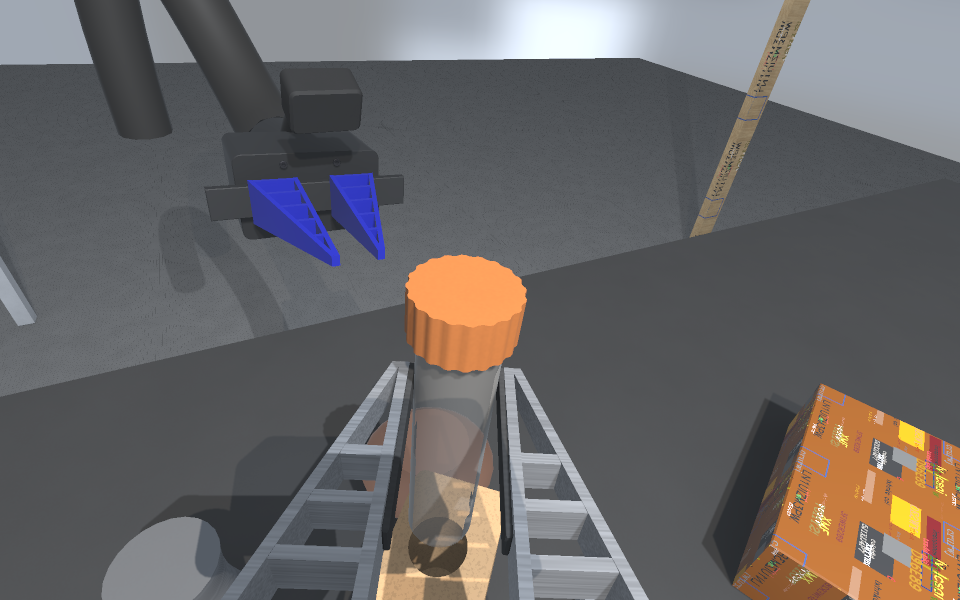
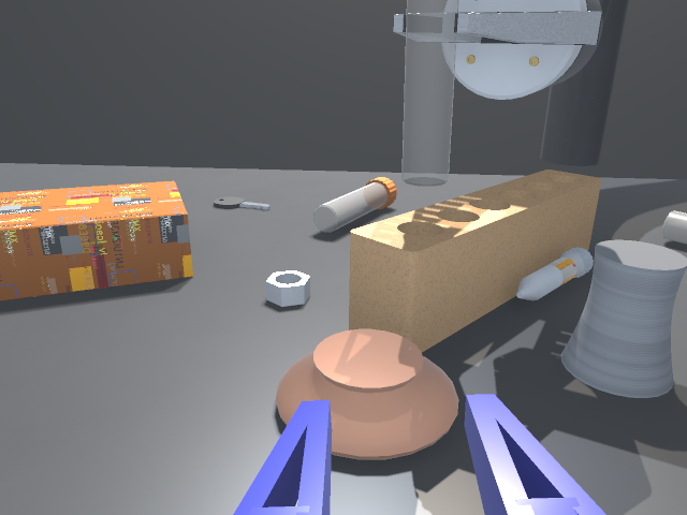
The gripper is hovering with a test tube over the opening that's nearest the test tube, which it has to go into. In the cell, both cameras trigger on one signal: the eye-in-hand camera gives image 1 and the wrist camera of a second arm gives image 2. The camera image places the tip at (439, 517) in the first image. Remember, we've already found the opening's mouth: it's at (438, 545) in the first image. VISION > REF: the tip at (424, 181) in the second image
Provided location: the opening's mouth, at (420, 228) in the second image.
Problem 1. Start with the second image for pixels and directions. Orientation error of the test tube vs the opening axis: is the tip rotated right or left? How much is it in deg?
right, 1 degree
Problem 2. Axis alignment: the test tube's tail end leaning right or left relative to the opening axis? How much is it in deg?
left, 1 degree
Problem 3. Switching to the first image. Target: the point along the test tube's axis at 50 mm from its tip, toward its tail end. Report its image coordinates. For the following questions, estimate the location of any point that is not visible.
(452, 408)
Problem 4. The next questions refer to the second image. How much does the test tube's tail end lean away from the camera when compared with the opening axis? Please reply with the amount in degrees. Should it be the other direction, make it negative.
1
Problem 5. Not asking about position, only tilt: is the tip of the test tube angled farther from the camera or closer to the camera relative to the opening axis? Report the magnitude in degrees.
closer, 1 degree
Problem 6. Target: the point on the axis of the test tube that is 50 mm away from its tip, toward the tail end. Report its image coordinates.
(430, 50)
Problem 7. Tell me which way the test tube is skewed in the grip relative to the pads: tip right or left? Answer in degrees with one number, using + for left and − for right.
-2
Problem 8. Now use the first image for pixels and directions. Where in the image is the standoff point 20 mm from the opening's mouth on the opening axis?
(440, 513)
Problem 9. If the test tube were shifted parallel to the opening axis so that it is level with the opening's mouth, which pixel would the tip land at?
(437, 548)
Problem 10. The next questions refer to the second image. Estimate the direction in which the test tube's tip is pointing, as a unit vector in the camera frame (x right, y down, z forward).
[0.01, 0.94, 0.34]
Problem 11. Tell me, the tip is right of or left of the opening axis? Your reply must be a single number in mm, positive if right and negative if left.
0.4
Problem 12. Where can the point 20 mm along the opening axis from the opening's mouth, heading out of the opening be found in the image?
(423, 181)
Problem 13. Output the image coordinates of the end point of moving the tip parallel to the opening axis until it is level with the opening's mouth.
(421, 227)
